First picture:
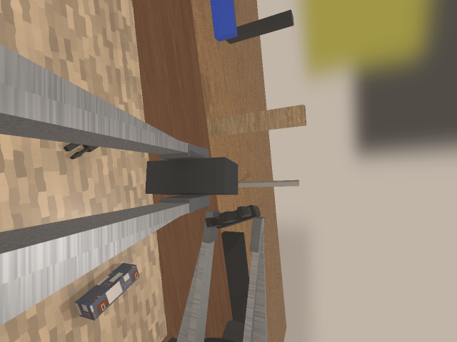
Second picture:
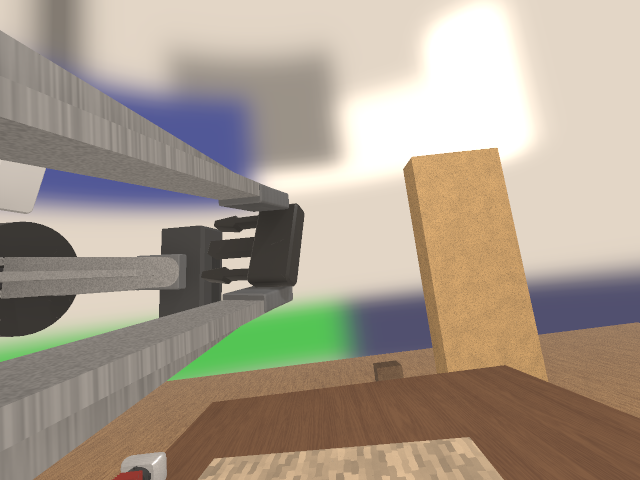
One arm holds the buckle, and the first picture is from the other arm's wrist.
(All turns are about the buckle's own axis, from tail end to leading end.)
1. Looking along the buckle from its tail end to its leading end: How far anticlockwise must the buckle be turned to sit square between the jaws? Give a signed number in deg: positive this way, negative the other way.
25

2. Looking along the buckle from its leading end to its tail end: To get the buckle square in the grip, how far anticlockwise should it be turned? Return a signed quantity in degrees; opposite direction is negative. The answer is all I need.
-25

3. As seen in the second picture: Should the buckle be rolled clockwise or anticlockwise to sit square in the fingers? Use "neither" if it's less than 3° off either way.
Anticlockwise
